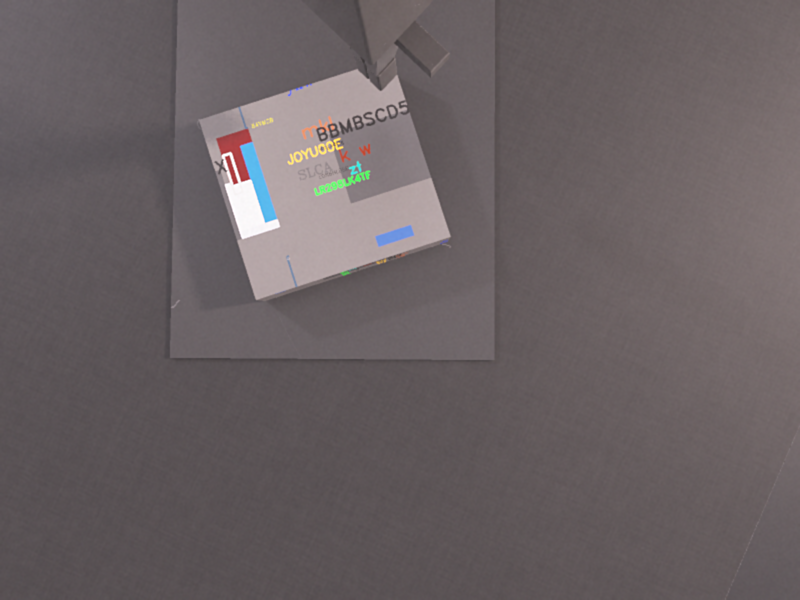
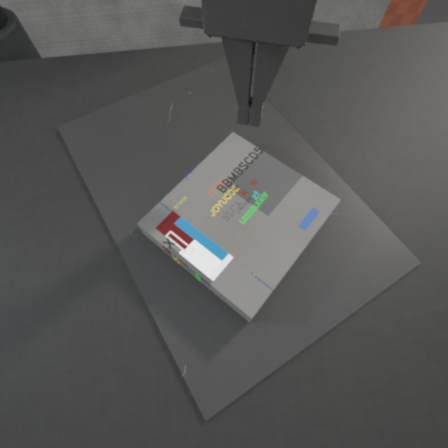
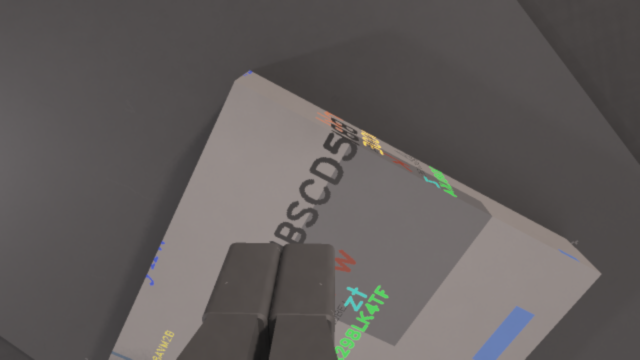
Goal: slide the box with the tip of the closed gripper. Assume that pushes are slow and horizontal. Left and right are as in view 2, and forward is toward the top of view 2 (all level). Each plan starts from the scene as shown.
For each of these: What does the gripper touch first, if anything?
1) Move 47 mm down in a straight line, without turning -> Nothing
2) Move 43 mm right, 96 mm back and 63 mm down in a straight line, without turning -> The box
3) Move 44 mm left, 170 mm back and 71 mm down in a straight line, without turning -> The box
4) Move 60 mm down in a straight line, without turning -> The box
